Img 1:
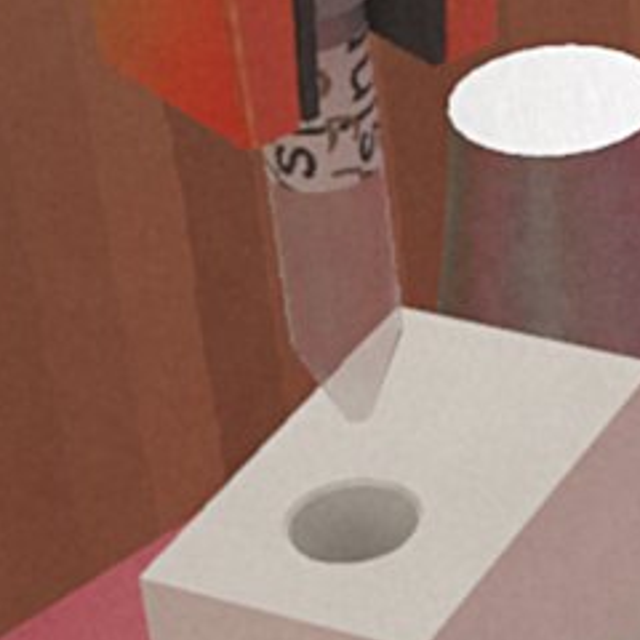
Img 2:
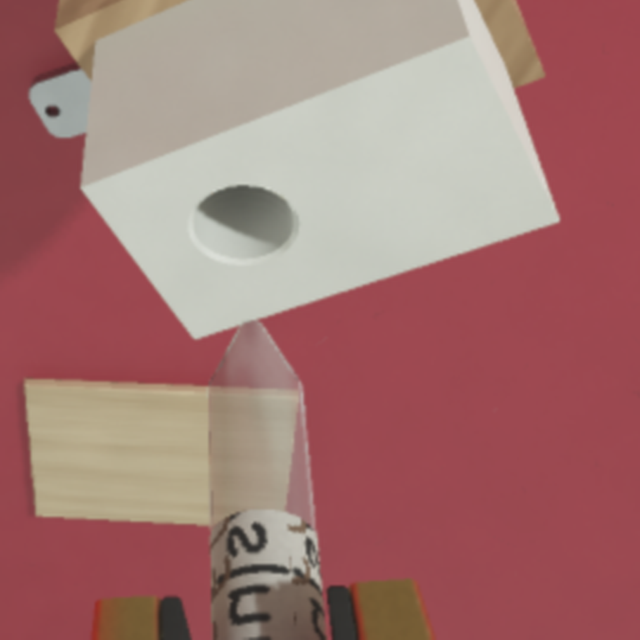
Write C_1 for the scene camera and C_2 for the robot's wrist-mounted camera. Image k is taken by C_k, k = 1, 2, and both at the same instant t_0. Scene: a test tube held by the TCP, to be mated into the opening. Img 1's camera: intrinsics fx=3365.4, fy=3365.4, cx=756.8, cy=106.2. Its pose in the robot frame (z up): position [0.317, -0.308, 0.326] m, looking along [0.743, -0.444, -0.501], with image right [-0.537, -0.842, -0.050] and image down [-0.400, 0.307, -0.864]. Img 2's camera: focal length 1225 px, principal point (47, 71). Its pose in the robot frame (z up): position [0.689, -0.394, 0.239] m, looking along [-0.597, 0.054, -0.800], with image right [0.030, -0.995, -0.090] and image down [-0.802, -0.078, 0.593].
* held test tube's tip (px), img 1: (358, 414)
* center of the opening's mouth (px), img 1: (352, 520)
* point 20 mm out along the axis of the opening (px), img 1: (330, 358)
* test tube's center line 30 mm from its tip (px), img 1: (323, 155)
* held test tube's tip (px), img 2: (251, 327)
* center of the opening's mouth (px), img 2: (243, 226)
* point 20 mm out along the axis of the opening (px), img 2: (249, 343)
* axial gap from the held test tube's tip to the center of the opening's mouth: 14.6 mm
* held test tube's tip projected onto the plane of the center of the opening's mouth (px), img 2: (246, 243)
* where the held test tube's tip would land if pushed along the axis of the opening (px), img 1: (373, 532)

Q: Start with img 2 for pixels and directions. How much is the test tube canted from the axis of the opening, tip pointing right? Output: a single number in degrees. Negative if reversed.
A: 0

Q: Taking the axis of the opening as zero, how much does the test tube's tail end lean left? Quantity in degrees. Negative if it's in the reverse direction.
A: 0

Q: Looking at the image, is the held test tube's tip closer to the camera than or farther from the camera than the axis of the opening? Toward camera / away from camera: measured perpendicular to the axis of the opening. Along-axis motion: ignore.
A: farther

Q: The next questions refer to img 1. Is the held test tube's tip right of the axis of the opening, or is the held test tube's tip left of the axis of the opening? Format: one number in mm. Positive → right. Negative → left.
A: 1.9

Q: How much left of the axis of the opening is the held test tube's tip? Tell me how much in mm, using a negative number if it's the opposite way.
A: -1.9
